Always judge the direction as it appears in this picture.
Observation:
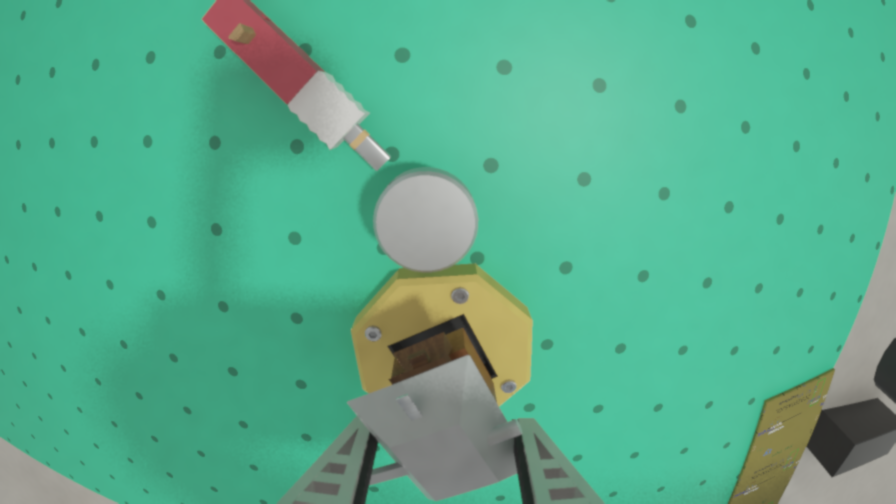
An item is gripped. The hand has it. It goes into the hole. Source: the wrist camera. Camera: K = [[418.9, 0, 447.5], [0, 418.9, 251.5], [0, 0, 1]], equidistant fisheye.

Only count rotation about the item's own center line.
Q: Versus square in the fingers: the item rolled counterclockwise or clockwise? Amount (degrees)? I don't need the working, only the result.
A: 27° counterclockwise
